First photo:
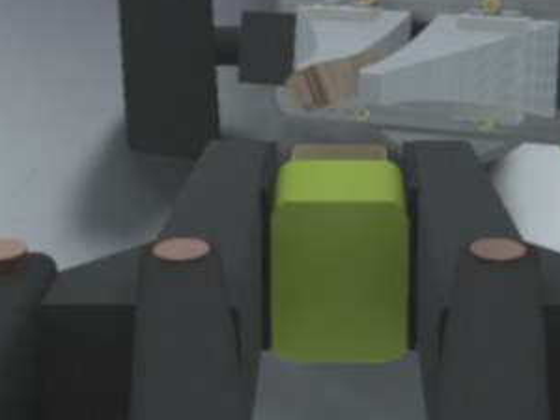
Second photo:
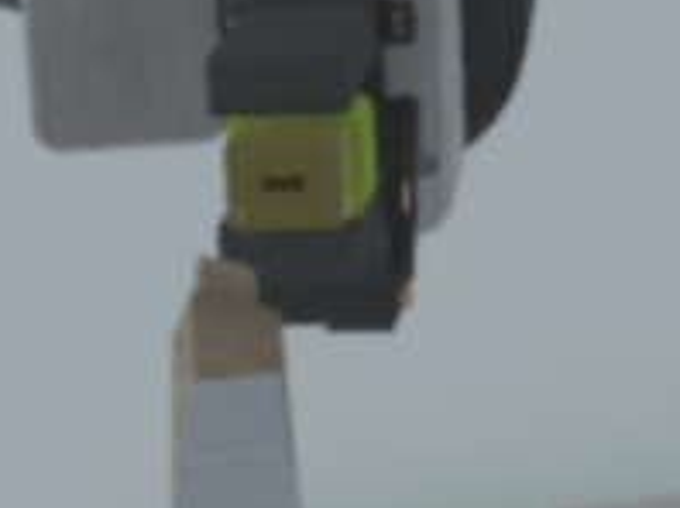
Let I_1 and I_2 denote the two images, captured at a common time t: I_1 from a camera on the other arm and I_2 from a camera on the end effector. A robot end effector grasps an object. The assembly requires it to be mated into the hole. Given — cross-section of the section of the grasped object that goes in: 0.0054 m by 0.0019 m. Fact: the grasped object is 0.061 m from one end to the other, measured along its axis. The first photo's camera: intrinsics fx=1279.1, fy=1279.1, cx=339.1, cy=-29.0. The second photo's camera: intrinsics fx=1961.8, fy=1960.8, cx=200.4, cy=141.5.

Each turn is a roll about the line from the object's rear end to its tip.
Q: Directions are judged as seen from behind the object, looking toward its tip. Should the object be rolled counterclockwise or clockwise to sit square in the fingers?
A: Counterclockwise
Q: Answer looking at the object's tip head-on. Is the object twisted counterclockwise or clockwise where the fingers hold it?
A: Counterclockwise
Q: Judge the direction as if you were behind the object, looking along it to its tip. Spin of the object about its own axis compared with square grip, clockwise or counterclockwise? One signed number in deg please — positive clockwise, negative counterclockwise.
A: 26
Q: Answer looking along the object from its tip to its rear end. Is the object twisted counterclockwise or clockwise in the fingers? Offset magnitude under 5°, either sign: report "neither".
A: Counterclockwise
